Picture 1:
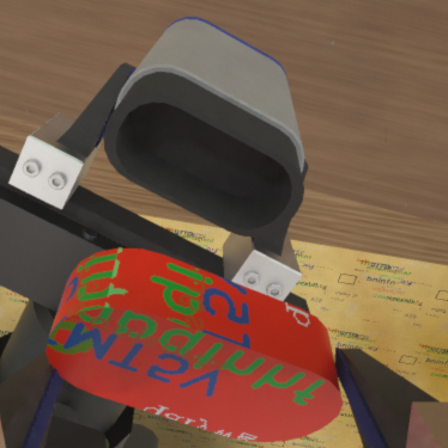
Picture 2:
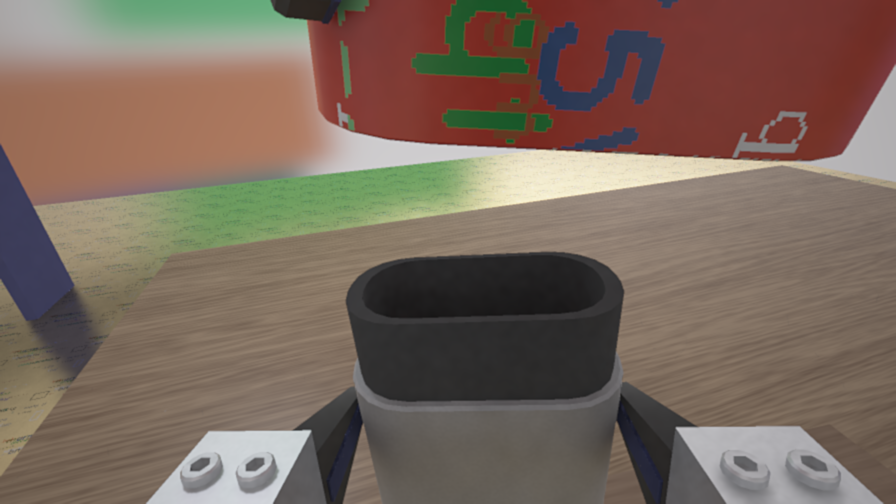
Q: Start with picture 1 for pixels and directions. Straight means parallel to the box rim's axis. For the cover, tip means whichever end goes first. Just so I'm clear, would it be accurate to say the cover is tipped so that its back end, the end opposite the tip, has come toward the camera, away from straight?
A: No
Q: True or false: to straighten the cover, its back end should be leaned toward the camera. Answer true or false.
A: true
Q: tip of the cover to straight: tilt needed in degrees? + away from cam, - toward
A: +8°
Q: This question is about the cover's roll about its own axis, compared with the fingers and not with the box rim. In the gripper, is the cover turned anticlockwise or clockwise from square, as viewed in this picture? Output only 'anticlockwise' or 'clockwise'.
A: clockwise
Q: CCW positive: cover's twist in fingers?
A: -28°
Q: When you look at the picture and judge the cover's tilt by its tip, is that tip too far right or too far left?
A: The tip is too far left.
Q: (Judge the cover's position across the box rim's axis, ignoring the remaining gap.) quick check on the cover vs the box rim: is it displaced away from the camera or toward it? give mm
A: away from the camera, 19 mm
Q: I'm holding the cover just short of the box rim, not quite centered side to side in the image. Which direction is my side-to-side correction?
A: Leftward.
